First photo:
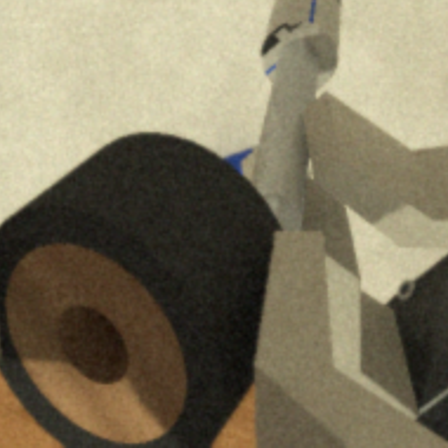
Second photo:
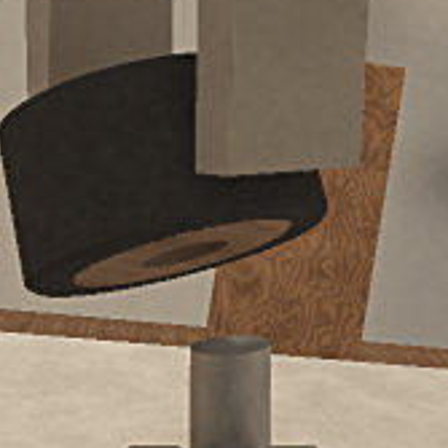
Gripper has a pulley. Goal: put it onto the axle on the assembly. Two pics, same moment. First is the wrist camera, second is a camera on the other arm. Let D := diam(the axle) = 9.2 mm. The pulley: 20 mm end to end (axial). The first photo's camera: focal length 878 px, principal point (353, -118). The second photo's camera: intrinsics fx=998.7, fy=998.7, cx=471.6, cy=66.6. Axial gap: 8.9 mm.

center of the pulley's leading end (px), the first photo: (182, 250)
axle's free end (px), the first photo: (272, 221)
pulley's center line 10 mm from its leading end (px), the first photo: (139, 294)
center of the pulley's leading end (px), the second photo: (185, 254)
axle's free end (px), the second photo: (231, 344)
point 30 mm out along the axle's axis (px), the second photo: (232, 84)
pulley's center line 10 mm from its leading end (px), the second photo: (168, 178)
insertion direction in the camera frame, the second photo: [0.00, 1.00, -0.02]
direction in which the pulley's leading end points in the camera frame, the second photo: [0.29, 0.92, -0.26]
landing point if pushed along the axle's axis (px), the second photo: (184, 326)
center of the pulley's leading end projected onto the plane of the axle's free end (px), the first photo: (194, 213)

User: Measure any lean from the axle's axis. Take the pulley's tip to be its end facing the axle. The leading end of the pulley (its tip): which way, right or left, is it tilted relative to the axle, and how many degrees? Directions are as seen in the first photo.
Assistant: Right, 22°

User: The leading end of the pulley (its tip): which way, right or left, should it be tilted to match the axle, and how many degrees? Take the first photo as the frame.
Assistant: Left, 22°

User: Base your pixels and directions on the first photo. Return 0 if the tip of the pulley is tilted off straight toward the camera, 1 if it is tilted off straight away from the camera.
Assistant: 0

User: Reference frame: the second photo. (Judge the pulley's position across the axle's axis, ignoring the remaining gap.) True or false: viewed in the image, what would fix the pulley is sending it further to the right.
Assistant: True
